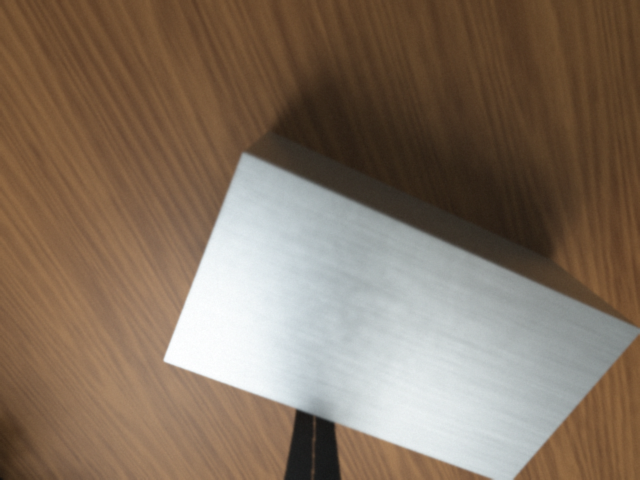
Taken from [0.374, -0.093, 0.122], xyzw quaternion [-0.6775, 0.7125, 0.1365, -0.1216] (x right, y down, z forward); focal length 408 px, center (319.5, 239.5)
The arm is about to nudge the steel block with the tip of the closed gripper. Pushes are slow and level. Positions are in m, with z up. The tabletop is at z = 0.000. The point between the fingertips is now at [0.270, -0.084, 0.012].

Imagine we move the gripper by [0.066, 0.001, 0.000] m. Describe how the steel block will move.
It slides, and turns clockwise by about 40° (seen from above).

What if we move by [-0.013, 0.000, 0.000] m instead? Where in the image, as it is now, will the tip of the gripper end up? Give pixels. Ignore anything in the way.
[317, 436]
